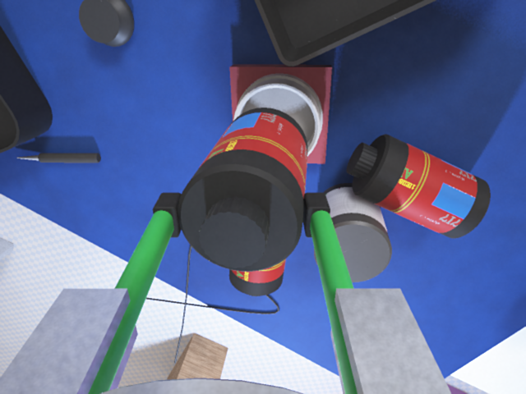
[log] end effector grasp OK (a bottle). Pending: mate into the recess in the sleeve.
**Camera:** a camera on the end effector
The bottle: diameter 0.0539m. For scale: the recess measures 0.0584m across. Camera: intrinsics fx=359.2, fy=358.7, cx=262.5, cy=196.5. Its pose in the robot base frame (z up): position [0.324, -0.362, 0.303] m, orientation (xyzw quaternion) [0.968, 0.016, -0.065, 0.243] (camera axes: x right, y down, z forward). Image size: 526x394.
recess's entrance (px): (276, 128)
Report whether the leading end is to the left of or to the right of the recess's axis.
left
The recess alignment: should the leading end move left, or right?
right
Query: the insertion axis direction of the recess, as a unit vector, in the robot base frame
[0.00, 0.00, -1.00]
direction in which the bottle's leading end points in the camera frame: [0.14, -0.47, 0.87]
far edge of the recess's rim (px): (264, 161)
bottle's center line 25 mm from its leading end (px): (260, 163)
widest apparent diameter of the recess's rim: 78 px
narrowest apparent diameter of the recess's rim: 75 px
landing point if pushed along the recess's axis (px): (273, 127)
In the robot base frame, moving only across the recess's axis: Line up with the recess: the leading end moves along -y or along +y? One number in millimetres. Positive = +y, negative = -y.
-0.3
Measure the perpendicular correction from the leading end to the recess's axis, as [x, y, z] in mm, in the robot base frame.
[2.0, -0.3, 0.0]
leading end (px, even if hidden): (265, 148)
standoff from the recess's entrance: 45.1 mm
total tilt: 0.2°
